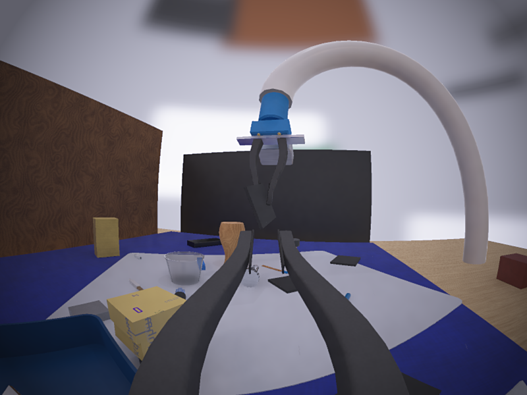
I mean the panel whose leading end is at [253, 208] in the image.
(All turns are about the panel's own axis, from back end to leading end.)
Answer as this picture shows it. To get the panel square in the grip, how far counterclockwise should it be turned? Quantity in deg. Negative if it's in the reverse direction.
-22
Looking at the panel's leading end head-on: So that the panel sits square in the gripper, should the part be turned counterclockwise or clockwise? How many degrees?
clockwise, 22°
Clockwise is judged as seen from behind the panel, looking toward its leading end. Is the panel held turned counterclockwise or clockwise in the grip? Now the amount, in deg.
clockwise, 22°
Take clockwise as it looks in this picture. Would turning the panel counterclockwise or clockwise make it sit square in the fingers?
clockwise
